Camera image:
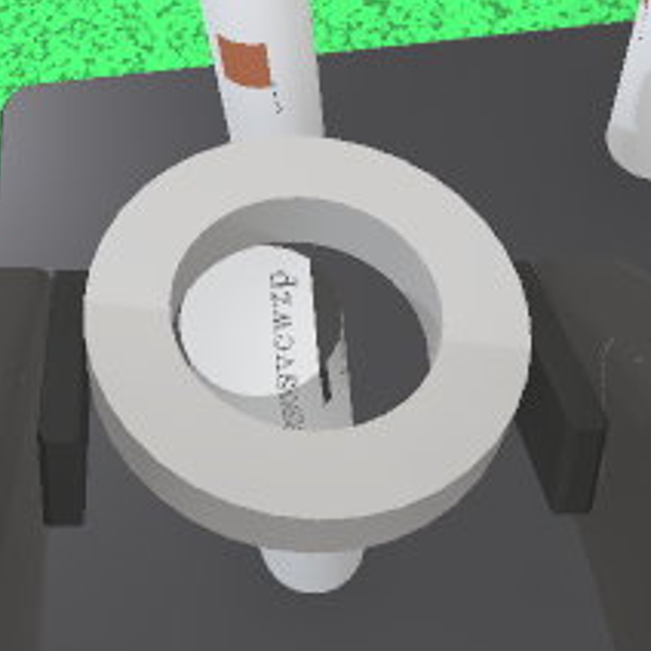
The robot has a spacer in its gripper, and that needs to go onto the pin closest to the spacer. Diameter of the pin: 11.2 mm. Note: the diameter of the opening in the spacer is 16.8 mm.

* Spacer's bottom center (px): (298, 348)
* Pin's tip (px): (259, 318)
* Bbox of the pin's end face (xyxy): [180, 245, 341, 395]
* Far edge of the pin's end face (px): (245, 247)
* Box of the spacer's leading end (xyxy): [88, 182, 512, 553]
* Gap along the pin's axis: 3.2 mm
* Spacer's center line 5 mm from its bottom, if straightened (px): (293, 316)
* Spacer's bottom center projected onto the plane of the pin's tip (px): (302, 366)
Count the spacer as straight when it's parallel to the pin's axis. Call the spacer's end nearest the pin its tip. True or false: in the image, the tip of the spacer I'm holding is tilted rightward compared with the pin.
False
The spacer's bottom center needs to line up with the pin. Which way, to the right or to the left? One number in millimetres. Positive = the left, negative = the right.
2.1
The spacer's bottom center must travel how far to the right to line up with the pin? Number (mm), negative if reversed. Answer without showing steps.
-2.1
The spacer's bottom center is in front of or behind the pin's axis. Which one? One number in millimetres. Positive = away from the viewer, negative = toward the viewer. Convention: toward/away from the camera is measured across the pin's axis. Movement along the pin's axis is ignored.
-4.1
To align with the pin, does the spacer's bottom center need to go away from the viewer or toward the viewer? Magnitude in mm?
4.1 mm away
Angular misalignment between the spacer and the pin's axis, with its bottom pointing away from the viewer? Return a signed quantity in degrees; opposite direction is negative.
-6
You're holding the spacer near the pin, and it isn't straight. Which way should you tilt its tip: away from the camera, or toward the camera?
away
